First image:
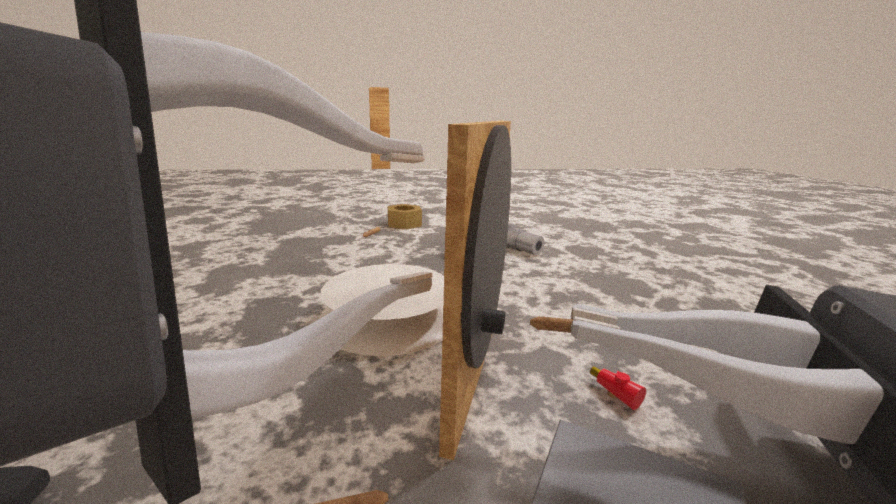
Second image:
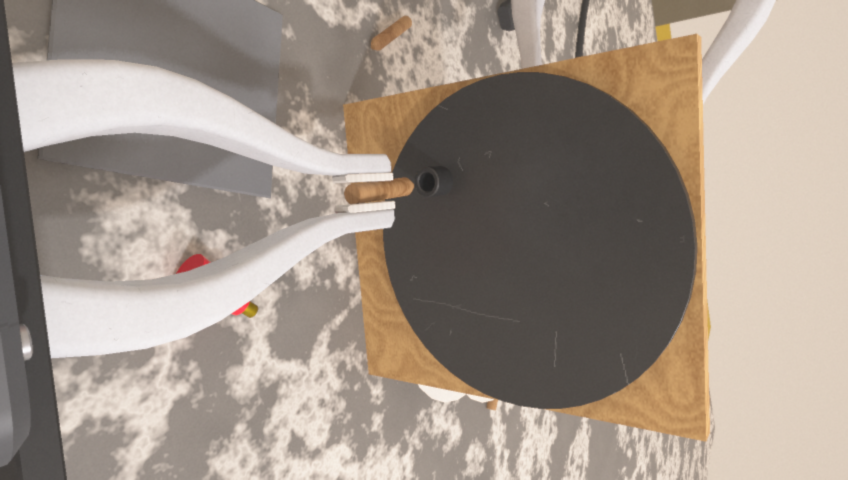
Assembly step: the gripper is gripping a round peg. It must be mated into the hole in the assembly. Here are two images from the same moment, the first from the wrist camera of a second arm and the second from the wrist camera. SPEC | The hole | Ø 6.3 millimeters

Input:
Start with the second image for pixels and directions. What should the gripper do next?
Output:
Swing the round peg's rear end 3° farther from the camera, pivoting on its tip. Move the round peg 0.7 mm up in the image and 1.9 mm farther from the camera. Then slide it straight in.
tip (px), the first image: [529, 322]
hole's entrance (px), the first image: [503, 323]
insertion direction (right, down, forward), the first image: [-0.97, -0.11, 0.23]
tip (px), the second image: [411, 185]
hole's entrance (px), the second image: [426, 182]
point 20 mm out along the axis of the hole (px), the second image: [386, 185]
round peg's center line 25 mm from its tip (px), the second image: [359, 193]
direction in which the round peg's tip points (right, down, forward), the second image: [0.55, -0.17, 0.82]
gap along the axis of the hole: 10.5 mm
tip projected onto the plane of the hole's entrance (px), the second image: [430, 183]
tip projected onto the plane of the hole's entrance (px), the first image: [504, 318]
